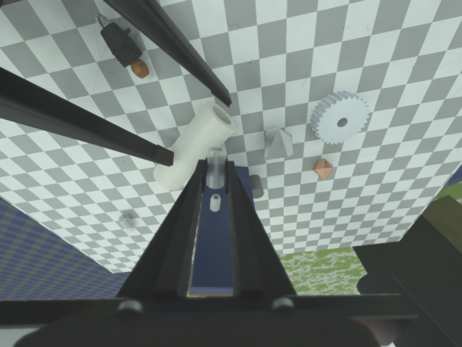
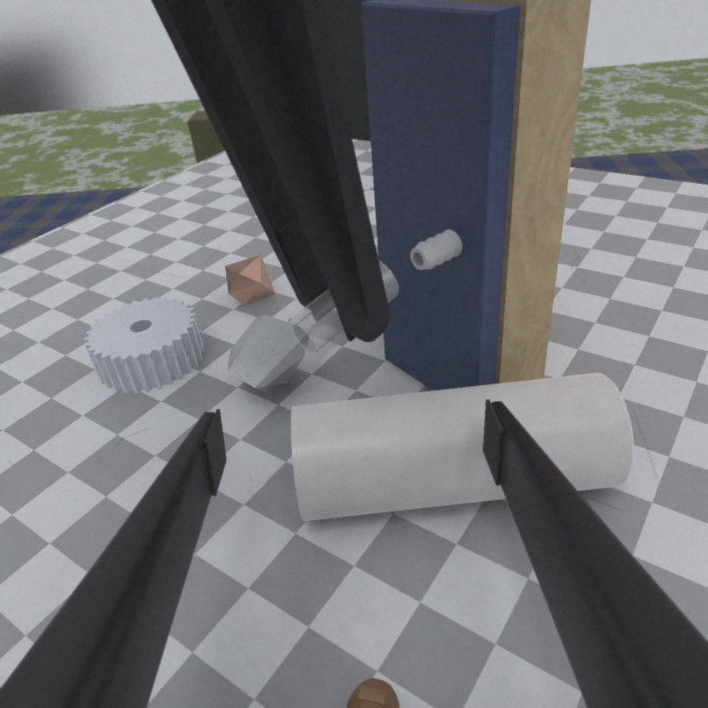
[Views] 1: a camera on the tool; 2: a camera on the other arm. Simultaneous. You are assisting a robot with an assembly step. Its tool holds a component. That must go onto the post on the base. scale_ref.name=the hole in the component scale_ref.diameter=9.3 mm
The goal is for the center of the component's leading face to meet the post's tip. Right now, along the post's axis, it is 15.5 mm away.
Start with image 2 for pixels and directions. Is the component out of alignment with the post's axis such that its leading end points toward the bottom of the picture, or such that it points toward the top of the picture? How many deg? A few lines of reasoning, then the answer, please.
Leading end at (382, 277)
30 mm back along its center line: (304, 338)
If it were straight, that would be at (296, 318)
The difference has a component of 22.5 px toward the bottom of the picture
At about 3.72 px/mm, that's 22.5 / 3.72 = 6.0 mm
Its back end leans asin(6.0 / 30) = 12° that way, so its leading end points toward the top of the picture
Final answer: Up, 12 degrees

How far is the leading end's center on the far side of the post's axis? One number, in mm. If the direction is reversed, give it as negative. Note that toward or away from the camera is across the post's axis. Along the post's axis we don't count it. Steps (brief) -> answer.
Image 2: leading end at (382, 277), post at (418, 259)
Image 1: leading end at (215, 184), post at (216, 197)
Let g be the gap along the axis, d the offset away from image 2's camera, and s the offset downward in image 2
s ≈ 0.2 mm
In image 2 it looks 11.4 mm out along the axis: 0.8 g + 0.59 d = 11.4
In image 1 it looks -1.6 mm across the axis (right is positive): 0.78 d - 0.62 s = -1.6
Solving: g = 15.6 mm, d = -1.9 mm
Final answer: -1.9

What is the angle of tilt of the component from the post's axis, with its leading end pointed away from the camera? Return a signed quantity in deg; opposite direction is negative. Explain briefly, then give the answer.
If it were straight, the component would be seen about 57° from end-on
It's seen about 63° from end-on
Its back end leans 63 - 57 = 6° further from the camera, so its leading end points nearer to the camera
Final answer: -6
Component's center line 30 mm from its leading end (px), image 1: (216, 149)
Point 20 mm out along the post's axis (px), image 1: (217, 179)
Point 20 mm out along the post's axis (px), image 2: (367, 283)
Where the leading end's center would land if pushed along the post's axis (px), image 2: (421, 258)
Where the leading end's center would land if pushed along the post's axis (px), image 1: (214, 197)
